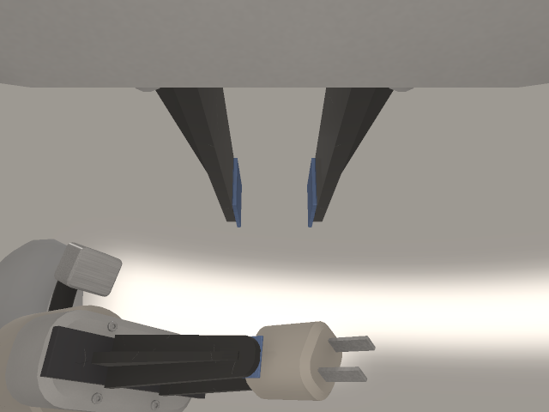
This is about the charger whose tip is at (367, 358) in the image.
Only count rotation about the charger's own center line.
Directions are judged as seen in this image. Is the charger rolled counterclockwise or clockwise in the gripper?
Clockwise
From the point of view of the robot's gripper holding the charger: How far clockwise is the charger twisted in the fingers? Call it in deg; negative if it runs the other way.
-28
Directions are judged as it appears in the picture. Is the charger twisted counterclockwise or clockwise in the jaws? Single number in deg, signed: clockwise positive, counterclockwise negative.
28
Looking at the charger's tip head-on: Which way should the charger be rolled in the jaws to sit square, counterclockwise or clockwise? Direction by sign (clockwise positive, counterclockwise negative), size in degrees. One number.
-28
